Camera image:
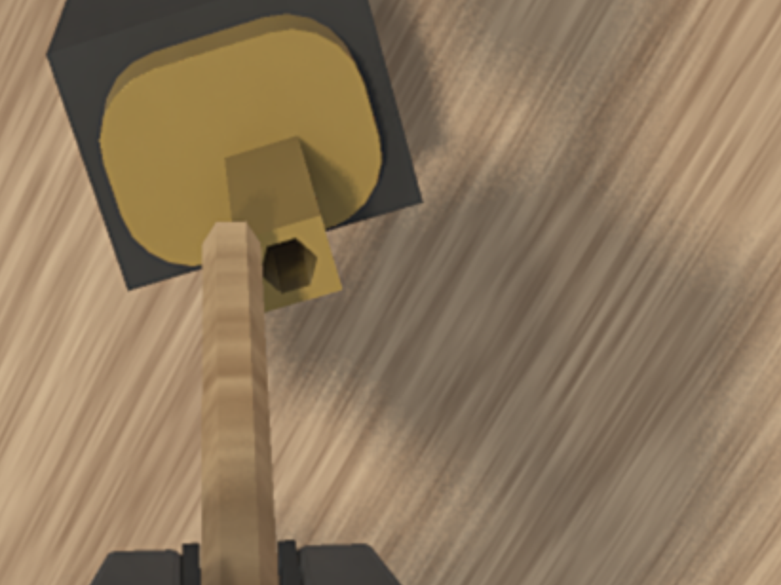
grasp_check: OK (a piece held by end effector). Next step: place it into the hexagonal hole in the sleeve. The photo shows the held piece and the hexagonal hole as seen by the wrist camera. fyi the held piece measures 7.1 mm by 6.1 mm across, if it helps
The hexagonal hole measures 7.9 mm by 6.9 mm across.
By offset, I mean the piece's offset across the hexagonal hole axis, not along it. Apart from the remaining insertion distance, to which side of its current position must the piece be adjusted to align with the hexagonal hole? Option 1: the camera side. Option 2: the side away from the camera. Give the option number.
2
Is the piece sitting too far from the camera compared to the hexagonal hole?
No
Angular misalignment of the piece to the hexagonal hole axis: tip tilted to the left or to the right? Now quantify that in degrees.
right, 3 degrees
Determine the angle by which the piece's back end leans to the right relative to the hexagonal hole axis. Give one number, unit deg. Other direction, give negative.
-3
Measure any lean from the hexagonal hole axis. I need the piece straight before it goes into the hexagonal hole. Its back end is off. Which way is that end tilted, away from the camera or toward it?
Away from the camera.
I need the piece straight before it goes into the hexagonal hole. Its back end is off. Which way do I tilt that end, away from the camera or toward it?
Toward the camera.
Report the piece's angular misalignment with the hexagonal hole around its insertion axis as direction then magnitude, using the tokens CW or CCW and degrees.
CW 16
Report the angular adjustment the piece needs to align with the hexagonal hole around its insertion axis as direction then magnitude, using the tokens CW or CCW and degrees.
CCW 16
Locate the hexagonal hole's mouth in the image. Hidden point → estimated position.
(288, 265)
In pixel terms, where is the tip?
(231, 242)
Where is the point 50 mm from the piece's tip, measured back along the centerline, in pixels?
(238, 506)
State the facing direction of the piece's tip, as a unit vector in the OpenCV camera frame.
[0.01, -0.57, 0.82]
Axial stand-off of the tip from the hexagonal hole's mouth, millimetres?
11.7 mm
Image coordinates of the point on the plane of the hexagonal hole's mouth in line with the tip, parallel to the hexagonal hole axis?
(228, 215)
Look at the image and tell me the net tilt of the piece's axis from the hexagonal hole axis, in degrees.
14 degrees
